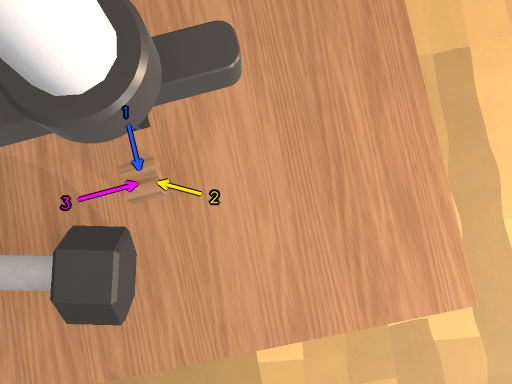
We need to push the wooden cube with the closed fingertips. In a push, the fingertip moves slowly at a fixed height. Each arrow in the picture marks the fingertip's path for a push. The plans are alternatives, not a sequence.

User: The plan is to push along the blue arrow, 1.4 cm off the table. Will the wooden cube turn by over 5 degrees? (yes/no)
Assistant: no

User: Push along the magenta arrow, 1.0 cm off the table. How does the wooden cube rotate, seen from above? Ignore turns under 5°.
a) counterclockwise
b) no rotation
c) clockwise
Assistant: b
